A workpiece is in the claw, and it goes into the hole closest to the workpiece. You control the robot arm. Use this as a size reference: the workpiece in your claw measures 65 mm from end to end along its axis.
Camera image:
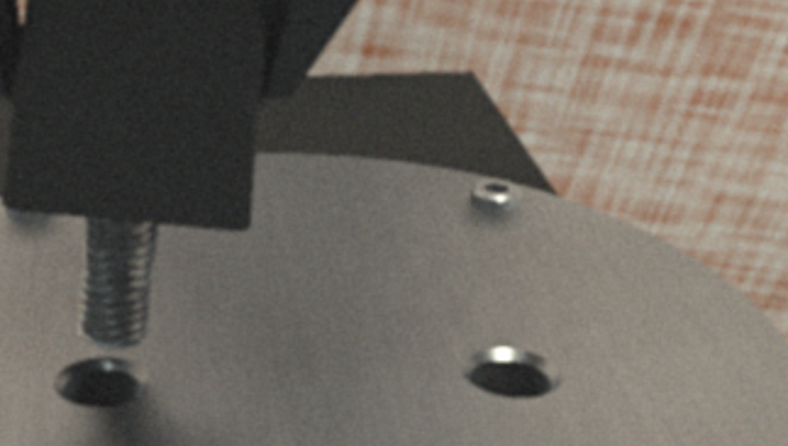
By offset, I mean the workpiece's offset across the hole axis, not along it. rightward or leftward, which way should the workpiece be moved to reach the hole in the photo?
leftward
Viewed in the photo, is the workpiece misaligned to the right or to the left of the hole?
Right
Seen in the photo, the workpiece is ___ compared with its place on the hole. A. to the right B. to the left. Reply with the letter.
A
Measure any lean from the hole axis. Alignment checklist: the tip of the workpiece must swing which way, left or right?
right
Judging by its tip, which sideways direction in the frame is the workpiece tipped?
Left
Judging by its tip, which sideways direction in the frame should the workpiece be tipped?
Right
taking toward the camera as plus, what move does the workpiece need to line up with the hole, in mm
+4.2 mm
